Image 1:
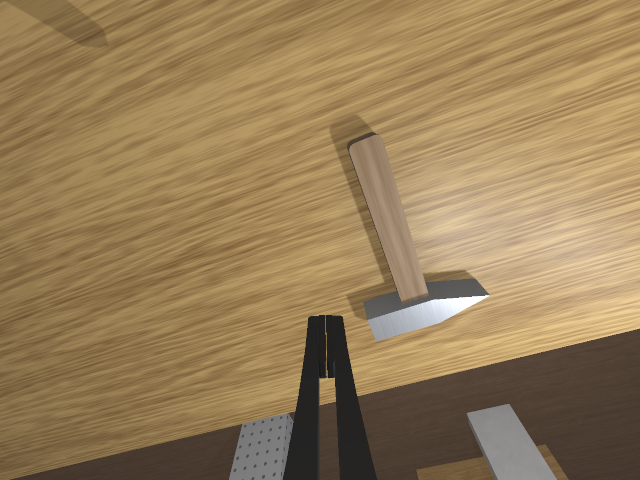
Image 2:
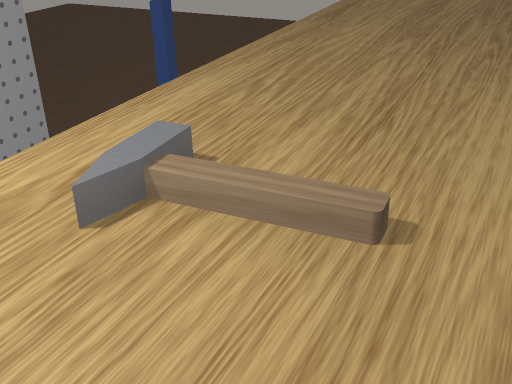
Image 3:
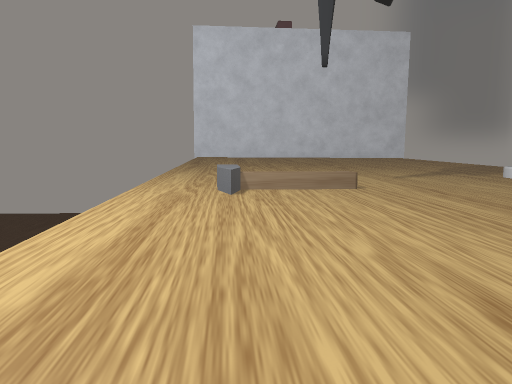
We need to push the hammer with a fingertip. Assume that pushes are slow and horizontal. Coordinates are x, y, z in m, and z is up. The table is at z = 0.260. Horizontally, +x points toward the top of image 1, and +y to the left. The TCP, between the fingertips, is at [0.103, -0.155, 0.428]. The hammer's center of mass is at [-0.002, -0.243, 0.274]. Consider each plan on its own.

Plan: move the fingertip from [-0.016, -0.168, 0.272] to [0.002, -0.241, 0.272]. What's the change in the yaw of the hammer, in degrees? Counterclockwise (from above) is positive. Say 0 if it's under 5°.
0

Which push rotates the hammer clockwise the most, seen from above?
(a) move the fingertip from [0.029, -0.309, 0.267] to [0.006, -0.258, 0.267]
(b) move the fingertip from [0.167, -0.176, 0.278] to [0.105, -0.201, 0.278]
(a)

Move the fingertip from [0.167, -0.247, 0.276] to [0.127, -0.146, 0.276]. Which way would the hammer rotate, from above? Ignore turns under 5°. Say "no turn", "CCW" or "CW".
CCW

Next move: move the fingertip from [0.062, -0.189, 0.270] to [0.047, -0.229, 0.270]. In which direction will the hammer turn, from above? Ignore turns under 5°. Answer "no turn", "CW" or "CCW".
CW

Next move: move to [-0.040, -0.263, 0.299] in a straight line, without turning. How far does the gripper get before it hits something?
All the way

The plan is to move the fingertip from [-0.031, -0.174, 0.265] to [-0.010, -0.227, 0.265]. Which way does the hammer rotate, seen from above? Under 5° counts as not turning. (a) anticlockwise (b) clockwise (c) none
c

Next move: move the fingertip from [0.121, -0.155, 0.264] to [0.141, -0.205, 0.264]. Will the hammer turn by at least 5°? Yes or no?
Yes

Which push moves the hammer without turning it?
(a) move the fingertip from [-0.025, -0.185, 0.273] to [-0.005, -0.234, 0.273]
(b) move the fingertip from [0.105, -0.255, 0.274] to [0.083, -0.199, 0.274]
(a)

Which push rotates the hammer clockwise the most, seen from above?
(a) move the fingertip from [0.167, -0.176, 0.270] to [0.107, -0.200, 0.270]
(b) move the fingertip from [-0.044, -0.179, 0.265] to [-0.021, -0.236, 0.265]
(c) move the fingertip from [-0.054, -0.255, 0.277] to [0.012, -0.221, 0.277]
(c)
